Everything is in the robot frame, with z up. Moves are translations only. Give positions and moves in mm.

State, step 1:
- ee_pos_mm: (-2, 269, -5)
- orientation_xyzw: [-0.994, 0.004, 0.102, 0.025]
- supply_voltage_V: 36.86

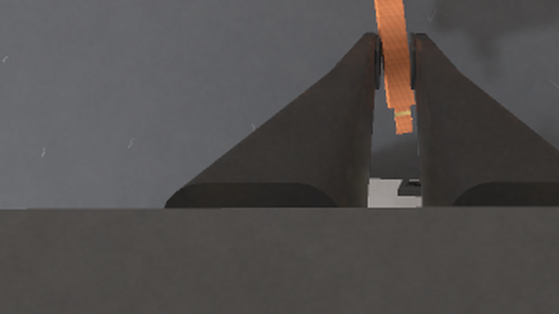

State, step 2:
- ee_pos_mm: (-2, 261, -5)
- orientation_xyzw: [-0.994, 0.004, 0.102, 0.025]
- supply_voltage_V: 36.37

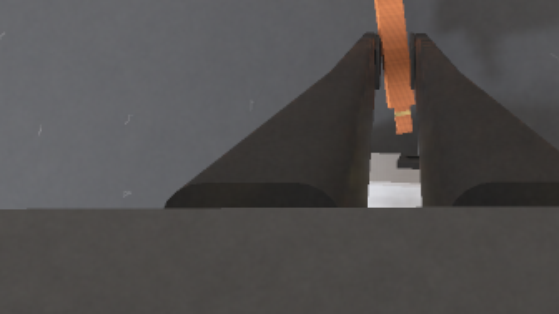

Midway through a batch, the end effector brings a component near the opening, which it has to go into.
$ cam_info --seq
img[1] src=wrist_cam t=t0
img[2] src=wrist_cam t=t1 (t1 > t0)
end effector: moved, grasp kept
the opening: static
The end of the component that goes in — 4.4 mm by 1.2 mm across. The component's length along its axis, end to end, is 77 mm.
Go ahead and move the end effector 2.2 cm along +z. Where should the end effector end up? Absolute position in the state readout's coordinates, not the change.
(-2, 261, 17)
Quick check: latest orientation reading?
[-0.994, 0.004, 0.102, 0.025]
